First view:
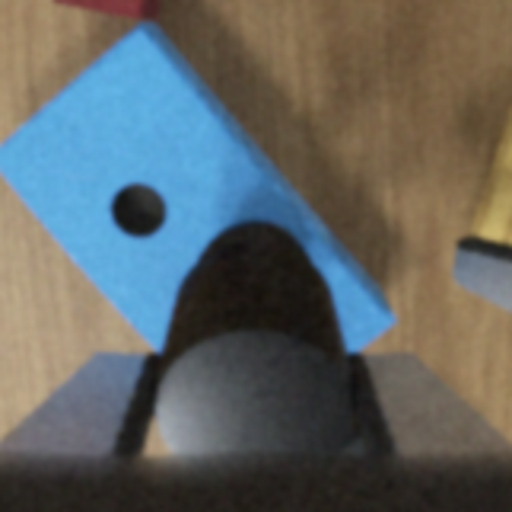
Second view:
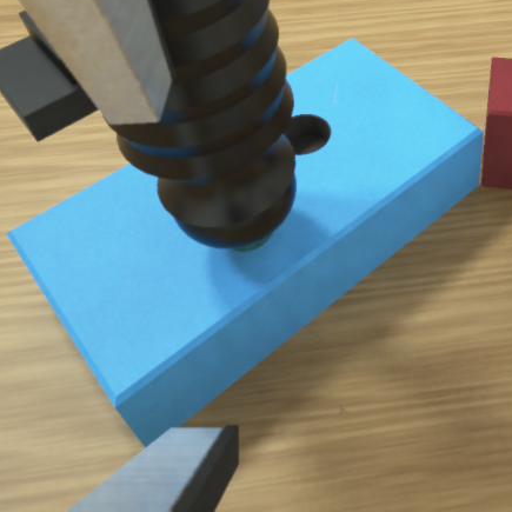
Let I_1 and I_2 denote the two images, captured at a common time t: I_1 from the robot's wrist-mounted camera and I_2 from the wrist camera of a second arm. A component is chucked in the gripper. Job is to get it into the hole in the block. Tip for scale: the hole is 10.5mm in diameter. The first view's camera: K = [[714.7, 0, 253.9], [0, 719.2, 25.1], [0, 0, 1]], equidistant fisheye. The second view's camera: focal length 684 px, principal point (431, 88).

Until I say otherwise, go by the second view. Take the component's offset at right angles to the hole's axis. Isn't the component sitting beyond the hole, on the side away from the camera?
No
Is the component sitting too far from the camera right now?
No
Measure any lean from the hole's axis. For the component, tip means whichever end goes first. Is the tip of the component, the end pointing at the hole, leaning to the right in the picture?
Yes
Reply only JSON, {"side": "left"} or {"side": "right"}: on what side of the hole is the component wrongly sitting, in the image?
{"side": "left"}
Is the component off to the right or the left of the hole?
It's off to the left.
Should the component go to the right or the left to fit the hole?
It should go to the right.
